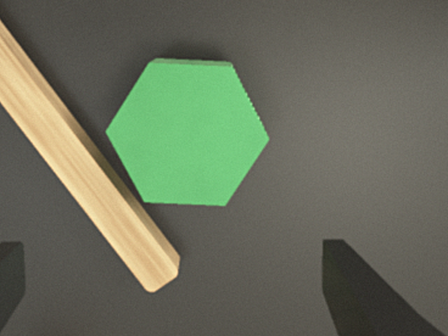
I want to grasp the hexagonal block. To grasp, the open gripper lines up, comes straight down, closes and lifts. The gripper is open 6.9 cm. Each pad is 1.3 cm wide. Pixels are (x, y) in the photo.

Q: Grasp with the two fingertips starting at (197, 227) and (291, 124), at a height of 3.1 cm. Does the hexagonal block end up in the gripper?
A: No.
